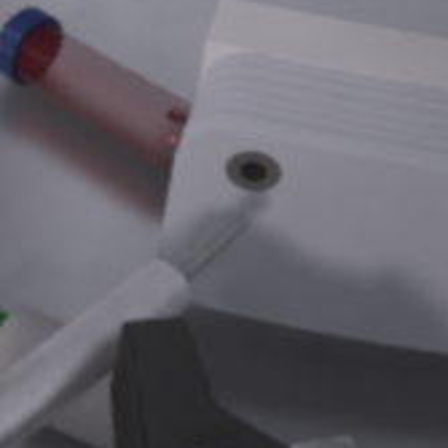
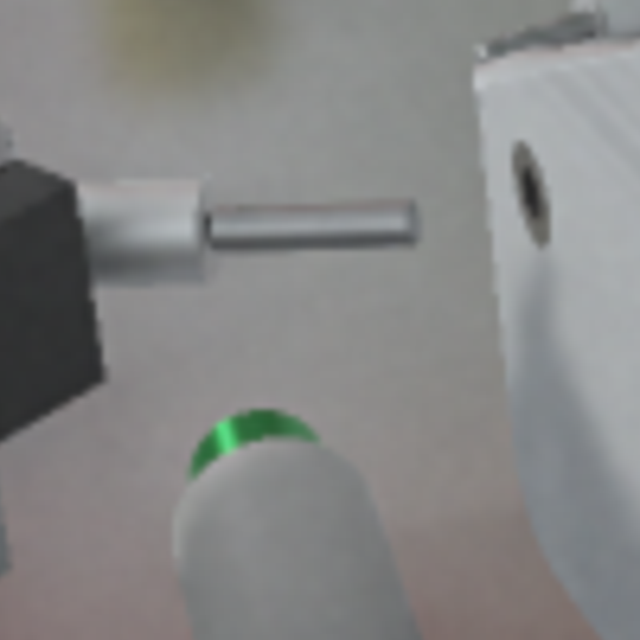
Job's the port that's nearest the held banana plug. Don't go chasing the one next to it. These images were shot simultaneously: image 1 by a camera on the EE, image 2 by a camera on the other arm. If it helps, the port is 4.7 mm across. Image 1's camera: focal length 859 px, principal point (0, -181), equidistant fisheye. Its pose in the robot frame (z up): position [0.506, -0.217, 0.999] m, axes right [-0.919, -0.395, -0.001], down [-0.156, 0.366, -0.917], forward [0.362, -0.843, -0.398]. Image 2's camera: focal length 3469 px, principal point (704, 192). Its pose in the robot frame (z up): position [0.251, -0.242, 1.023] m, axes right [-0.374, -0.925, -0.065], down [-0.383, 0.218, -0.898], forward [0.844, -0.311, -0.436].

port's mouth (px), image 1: (253, 171)
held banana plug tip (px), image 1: (241, 216)
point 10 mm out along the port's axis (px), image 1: (242, 214)
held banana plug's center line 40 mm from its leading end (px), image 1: (56, 373)
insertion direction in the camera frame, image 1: [0.39, -0.37, 0.84]
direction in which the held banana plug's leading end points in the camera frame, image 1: [0.76, -0.27, 0.60]
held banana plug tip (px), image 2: (418, 223)
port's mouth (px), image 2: (531, 194)
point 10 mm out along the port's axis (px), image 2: (420, 219)
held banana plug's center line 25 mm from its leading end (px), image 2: (128, 233)
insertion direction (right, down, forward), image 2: [0.93, -0.22, 0.31]
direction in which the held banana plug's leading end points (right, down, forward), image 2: [1.00, -0.04, -0.09]
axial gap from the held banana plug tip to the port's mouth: 0.010 m
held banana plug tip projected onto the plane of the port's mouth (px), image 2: (532, 197)
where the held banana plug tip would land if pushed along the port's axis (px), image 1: (253, 172)
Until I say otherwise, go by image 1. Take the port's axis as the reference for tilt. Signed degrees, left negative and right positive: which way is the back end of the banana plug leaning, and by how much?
-26°
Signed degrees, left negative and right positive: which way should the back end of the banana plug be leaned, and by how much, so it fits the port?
+26°
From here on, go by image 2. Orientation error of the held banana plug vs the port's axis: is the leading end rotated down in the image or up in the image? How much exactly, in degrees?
down, 11°
